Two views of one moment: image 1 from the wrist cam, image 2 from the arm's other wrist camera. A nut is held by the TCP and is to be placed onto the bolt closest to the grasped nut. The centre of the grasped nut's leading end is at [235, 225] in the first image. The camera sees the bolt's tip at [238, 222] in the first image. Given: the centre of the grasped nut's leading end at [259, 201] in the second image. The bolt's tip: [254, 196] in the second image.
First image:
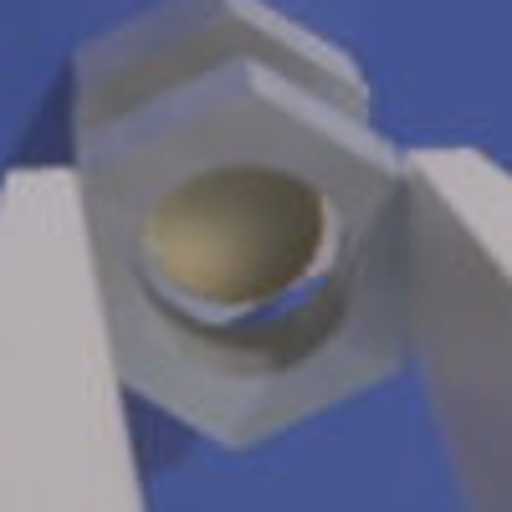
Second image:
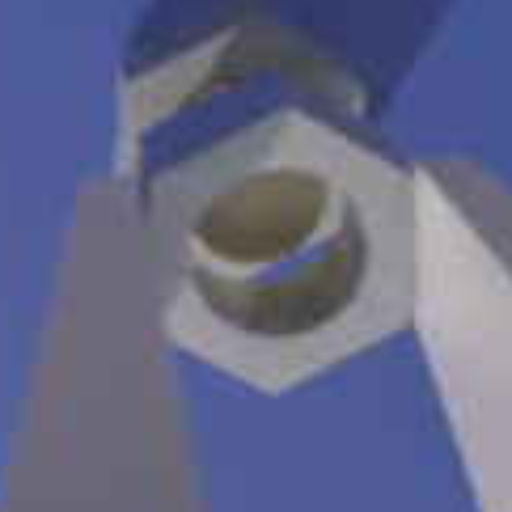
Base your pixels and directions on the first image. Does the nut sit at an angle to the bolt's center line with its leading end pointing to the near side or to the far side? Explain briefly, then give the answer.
If it were straight, the nut would be seen about 19° from end-on
It's seen about 16° from end-on
Its back end leans 19 - 16 = 3° to the near side, so its leading end points to the far side
Answer: Far side
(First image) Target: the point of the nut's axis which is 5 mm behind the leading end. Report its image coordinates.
[241, 259]
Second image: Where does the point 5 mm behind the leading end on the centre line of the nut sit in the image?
[274, 239]
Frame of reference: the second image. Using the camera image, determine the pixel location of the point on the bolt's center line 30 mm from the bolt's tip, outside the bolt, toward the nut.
[330, 447]
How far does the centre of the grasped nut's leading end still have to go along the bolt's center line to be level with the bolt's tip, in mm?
0.7 mm
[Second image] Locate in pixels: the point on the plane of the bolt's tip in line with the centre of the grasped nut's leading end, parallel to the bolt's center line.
[257, 197]
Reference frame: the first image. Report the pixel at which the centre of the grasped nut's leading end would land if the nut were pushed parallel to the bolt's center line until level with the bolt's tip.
[233, 220]
